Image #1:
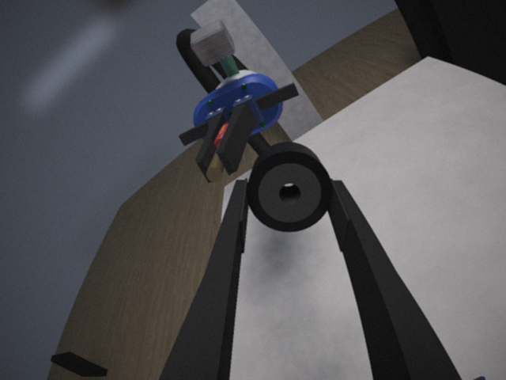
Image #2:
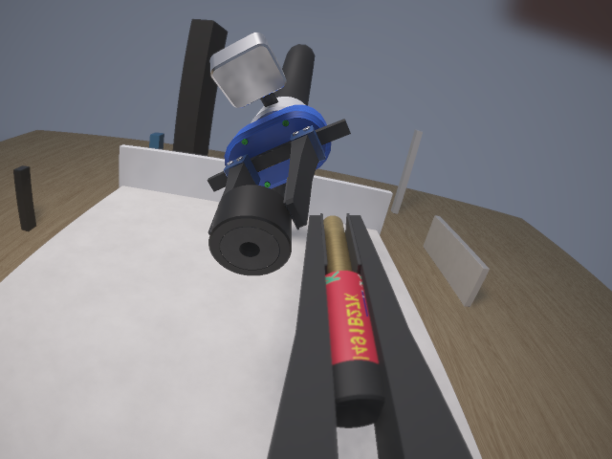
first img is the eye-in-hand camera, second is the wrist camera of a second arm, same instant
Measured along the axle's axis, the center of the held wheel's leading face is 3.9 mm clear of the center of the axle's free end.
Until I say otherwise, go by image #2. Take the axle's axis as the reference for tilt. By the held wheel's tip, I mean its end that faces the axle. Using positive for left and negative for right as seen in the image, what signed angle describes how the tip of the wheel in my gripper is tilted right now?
-3°
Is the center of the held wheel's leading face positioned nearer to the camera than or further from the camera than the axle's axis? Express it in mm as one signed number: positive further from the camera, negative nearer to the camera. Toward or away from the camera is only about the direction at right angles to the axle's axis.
17.2
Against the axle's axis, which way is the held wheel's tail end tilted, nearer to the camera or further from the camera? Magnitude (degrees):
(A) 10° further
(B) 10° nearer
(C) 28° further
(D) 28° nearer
B
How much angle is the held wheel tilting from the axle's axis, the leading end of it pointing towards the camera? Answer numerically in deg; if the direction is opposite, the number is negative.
-10
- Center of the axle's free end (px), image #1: [214, 174]
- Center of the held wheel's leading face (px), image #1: [287, 177]
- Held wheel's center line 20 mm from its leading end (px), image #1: [289, 192]
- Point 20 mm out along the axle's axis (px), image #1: [206, 196]
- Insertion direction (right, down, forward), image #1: [0.04, -0.51, 0.86]
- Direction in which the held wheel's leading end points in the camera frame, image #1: [0.08, -0.34, 0.94]
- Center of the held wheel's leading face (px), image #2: [249, 249]
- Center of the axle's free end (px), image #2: [332, 225]
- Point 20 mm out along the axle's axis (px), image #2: [329, 201]
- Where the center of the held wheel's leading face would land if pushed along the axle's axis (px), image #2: [248, 255]
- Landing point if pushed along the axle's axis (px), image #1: [287, 173]
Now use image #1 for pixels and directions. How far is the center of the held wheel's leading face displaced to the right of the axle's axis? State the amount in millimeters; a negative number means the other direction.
35.7
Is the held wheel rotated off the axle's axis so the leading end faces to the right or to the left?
Right
